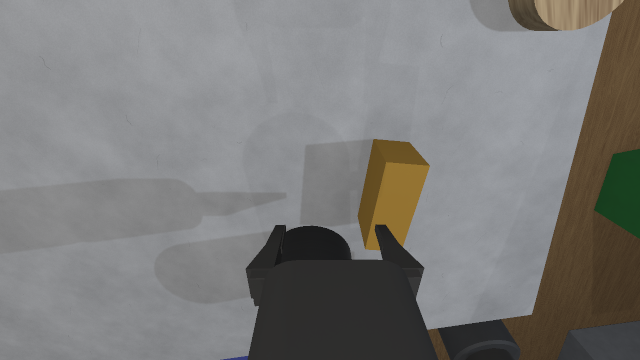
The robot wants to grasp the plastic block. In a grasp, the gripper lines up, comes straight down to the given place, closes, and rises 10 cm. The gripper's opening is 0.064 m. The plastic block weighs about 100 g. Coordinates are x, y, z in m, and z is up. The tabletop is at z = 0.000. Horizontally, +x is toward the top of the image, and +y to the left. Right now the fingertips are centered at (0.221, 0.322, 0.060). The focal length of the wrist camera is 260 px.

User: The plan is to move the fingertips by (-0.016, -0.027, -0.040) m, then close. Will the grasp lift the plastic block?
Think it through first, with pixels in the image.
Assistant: Open fingertips: (322, 212) and (394, 211)
Their height above the table: 0.020 m
Way in: a finger hits the plastic block at (403, 228).
Answer: No
